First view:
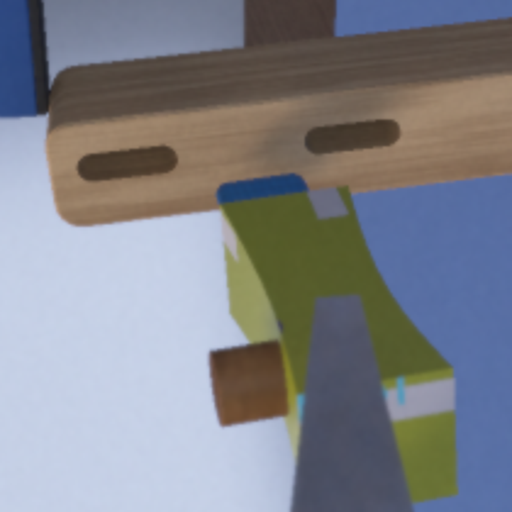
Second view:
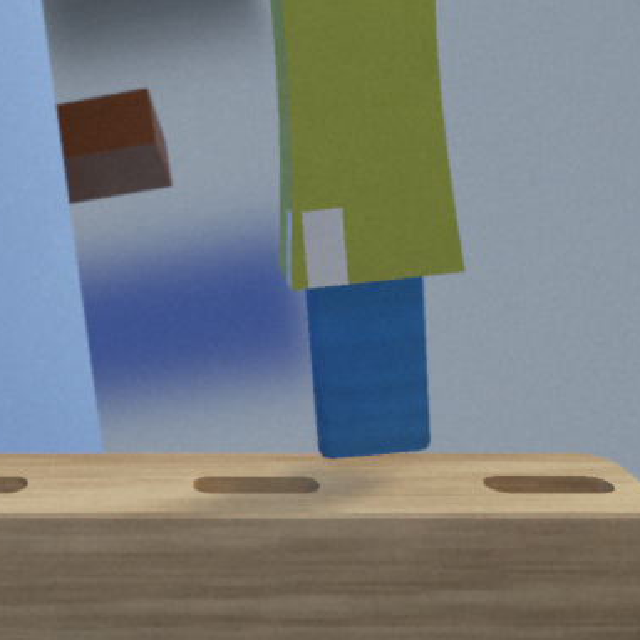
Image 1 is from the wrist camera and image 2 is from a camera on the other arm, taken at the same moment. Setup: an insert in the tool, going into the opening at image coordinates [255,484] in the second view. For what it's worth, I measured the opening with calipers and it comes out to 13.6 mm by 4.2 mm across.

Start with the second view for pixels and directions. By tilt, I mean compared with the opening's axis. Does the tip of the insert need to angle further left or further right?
Further left
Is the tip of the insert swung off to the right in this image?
Yes.
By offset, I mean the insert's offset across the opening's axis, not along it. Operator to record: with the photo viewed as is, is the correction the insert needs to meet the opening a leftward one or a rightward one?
Leftward
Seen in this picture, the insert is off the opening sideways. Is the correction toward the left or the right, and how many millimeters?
Toward the left, 12.7 mm
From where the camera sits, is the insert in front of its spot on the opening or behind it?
behind
